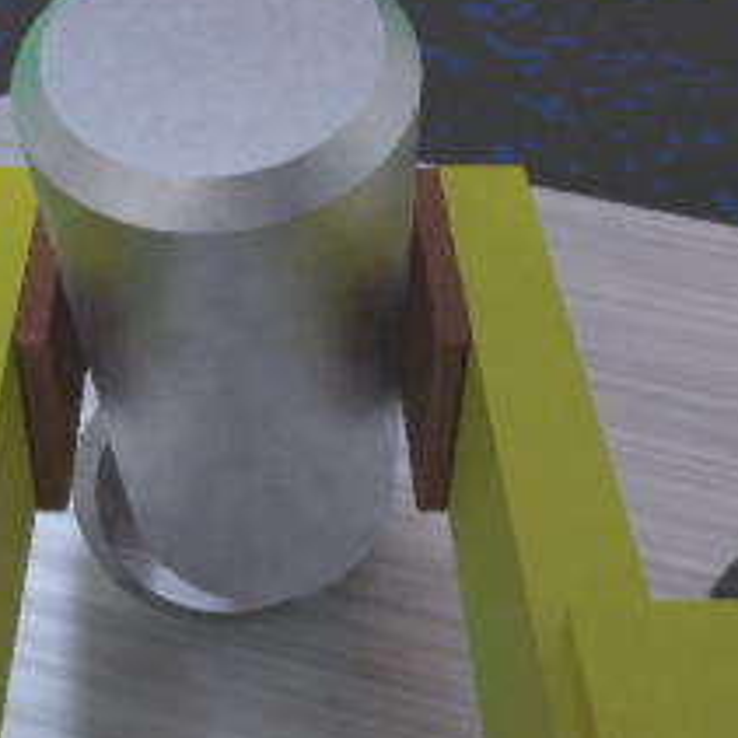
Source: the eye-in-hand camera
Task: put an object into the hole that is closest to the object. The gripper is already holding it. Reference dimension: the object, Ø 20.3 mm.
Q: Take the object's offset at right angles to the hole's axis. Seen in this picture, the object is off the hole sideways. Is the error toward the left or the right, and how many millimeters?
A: Toward the right, 3 mm
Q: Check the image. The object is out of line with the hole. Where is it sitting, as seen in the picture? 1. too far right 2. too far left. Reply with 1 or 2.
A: 1
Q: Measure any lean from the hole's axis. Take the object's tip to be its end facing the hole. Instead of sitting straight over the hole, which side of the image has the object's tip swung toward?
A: Right
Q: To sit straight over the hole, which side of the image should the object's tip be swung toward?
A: Left
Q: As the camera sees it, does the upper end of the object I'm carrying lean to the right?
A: No
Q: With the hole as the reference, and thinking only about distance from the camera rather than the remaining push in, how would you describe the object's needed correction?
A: Further from the camera
